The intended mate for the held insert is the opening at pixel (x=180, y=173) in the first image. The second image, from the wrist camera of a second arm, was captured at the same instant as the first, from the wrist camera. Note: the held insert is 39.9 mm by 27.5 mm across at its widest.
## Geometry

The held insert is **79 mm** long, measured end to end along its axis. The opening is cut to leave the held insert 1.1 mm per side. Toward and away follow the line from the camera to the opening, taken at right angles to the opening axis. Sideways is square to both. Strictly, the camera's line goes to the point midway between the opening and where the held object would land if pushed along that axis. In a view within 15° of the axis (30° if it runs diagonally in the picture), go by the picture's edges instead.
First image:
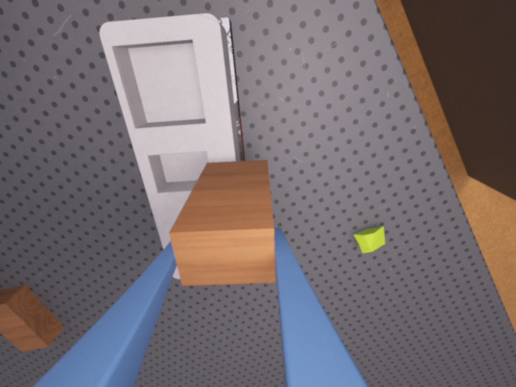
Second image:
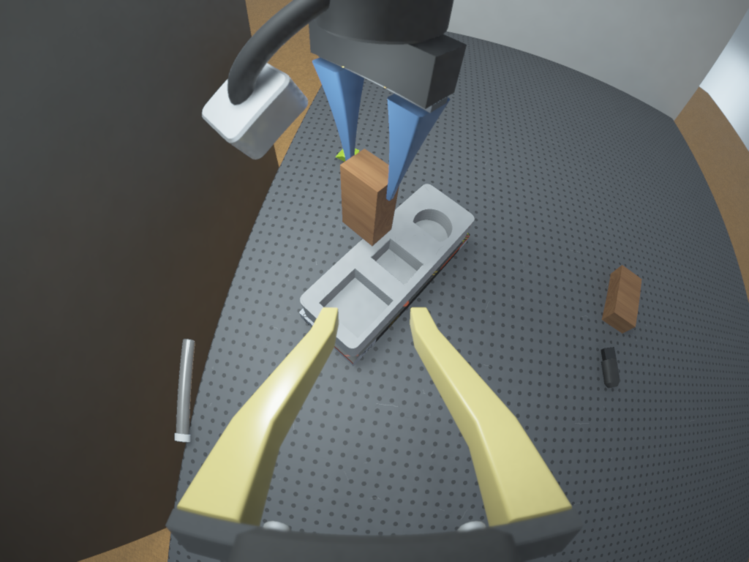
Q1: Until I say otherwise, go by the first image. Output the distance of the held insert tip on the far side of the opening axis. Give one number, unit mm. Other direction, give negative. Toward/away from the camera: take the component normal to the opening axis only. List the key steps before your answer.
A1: The first image: leading end at [238, 180], opening at [180, 173]
The second image: leading end at [366, 225], opening at [397, 260]
Let g be the gap along the axis, d the offset away from the first image's camera, and s the offset to the right in the first image
s ≈ 38.3 mm
In the first image it looks -18.3 mm out along the axis: 0.46 g + 0.87 d - 0.19 s = -18.3
In the second image it looks -36.6 mm across the axis (right is positive): 0.86 d - 0.52 s = -36.6
Solving: g = 12.7 mm, d = -19.4 mm
Answer: -19.4
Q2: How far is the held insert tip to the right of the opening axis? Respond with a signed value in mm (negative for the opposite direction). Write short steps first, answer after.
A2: Leading end at [238, 180], opening at [180, 173]
Gap along the axis ≈ 13.0 mm
Pushed straight in, it lands at [240, 173]
Its miss has a component of 53.7 px right
Scale that way ≈ 1.4 px/mm
Offset = 53.7 / 1.4 = 38.4 mm
Answer: +38.4
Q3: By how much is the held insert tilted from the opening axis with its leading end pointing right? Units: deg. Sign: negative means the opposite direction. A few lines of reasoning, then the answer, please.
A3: Leading end at [238, 180]
50 mm back along its center line: [231, 219]
If it were straight, that would be at [231, 219]
The difference has a component of 0.0 px right
At about 1.96 px/mm, that's 0.0 / 1.96 = 0.0 mm
Its back end leans asin(0.0 / 50) = 0° that way
Answer: 0
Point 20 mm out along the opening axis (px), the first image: [172, 184]
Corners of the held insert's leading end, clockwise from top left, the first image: [206, 162], [267, 159], [268, 196], [212, 199]
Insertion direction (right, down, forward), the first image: [0.00, -0.45, 0.90]
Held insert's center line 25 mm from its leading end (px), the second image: [367, 210]
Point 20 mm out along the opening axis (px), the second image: [399, 250]
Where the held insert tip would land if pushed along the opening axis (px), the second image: [366, 232]
